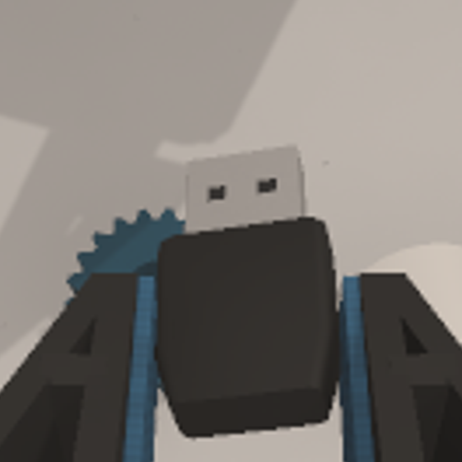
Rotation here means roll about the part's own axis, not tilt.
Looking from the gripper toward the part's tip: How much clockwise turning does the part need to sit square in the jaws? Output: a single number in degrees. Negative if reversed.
11

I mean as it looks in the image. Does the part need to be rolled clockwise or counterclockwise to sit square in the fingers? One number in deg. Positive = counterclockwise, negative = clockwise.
-11

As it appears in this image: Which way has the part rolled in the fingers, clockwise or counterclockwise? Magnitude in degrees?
11° counterclockwise
